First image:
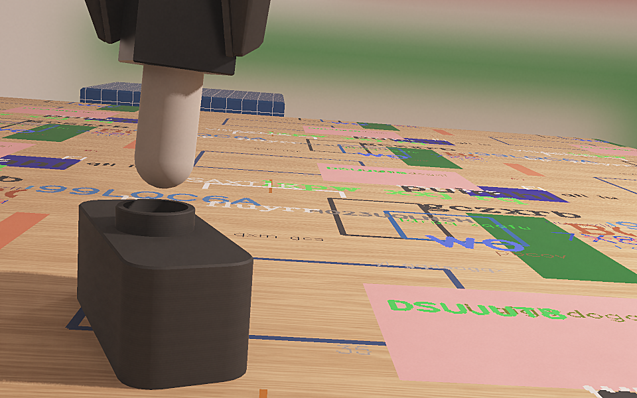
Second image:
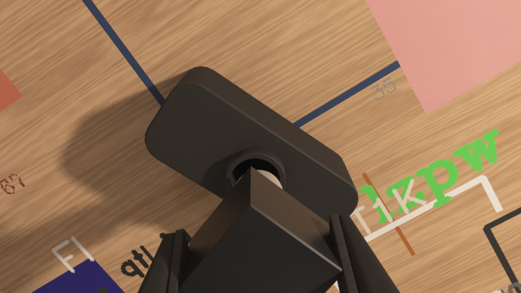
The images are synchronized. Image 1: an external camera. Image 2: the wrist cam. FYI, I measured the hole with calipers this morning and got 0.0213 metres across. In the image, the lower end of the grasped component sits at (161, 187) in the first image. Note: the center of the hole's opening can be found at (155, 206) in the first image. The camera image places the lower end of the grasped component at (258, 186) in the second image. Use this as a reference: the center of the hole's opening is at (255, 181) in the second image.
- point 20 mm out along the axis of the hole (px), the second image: (254, 204)
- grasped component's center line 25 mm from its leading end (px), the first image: (169, 112)
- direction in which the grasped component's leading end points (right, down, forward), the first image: [-0.13, 0.98, 0.12]
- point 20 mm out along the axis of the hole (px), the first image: (158, 146)

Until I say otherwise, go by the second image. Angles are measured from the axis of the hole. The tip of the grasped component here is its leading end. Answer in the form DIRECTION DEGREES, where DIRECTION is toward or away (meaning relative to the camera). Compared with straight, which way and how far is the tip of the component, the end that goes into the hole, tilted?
away 4

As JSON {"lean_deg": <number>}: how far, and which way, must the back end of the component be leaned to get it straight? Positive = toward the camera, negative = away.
{"lean_deg": -4}

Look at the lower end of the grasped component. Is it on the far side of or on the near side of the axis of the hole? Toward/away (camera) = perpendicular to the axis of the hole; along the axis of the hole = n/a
near side
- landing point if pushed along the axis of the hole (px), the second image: (258, 179)
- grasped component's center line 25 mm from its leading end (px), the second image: (258, 211)

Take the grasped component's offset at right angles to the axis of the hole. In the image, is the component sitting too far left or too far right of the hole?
Right

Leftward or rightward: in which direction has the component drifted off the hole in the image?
Rightward
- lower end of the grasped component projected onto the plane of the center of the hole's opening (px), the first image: (160, 206)

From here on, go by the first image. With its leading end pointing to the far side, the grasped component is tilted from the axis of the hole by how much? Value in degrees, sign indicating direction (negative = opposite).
-3

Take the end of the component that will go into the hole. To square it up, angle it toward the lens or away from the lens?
Away from the lens
